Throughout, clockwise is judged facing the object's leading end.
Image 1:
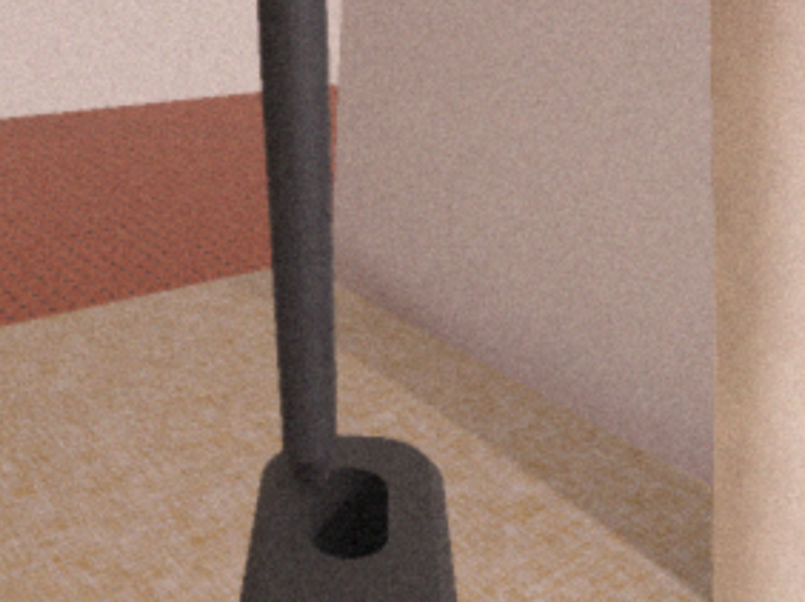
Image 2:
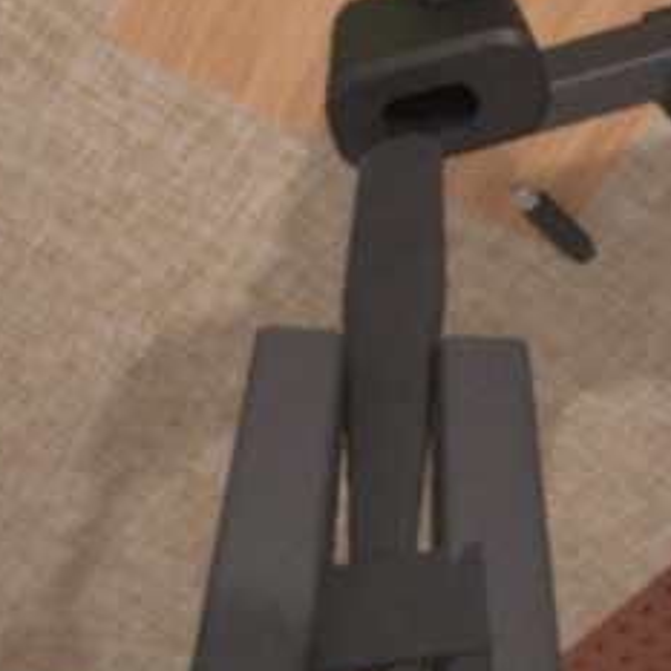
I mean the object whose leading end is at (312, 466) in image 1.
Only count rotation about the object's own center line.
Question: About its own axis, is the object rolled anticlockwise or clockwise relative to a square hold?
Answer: Clockwise

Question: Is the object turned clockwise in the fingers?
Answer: Yes

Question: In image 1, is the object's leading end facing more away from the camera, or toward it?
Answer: Away

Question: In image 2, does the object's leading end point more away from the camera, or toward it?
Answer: Away
